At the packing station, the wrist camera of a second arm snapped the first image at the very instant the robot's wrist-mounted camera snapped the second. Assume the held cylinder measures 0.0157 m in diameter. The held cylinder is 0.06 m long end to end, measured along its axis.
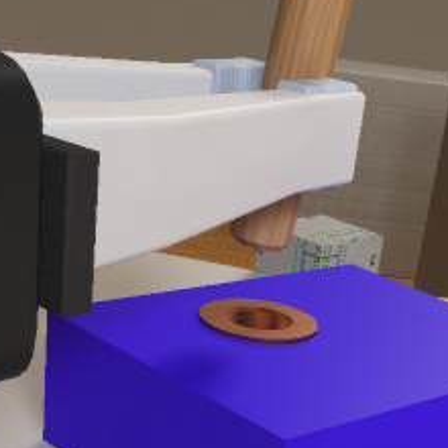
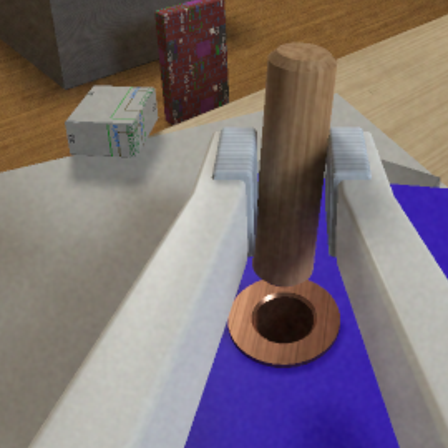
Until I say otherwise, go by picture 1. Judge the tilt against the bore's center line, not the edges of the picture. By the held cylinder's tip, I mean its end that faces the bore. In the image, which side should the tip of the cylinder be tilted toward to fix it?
Right

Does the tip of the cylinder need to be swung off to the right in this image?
Yes.

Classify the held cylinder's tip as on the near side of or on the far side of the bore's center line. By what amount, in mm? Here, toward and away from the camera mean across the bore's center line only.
near side, 2.8 mm

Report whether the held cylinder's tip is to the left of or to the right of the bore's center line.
left

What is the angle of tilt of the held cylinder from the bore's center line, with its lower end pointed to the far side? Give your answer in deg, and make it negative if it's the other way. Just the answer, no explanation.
-0.4

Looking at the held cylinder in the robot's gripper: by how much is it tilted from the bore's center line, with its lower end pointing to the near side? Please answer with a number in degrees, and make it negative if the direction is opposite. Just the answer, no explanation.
0.4
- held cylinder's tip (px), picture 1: [257, 243]
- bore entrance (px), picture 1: [258, 318]
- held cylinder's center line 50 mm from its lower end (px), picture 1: [309, 28]
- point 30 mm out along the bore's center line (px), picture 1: [273, 200]
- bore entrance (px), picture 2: [284, 316]
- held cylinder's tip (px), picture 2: [282, 271]
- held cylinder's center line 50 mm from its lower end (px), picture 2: [299, 93]
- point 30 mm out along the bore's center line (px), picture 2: [283, 230]
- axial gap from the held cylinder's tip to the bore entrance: 19.8 mm
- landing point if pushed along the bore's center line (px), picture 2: [282, 327]
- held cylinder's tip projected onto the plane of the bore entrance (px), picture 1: [248, 320]

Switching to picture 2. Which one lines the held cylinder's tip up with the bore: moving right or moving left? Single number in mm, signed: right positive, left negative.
0.4
